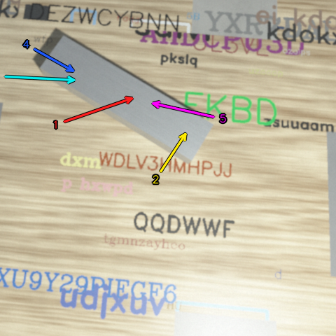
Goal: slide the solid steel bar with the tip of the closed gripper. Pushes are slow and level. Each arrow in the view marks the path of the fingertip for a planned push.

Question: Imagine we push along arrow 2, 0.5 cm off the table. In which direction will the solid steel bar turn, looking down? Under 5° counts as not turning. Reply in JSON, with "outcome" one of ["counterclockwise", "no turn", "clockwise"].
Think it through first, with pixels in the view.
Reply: The push goes from [160, 171] to [185, 134].
In the view, it goes mostly up.
The center of mass is at [125, 99].
The push's line passes right of the center of mass.
Pushing up, right of the center of mass, turns it counterclockwise.
Answer: {"outcome": "counterclockwise"}
